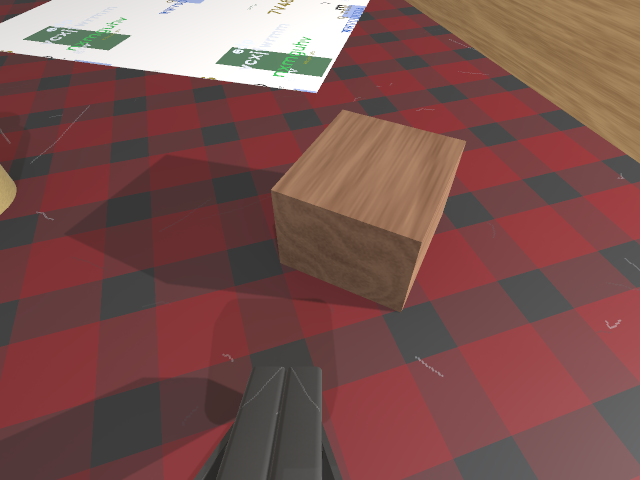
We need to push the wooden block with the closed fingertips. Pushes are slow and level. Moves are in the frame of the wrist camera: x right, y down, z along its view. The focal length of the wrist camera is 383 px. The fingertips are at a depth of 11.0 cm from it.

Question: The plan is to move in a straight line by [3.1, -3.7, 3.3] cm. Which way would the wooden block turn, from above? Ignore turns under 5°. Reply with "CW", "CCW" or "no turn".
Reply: CCW

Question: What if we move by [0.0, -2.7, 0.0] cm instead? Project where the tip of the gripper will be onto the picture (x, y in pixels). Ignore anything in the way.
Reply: [287, 287]
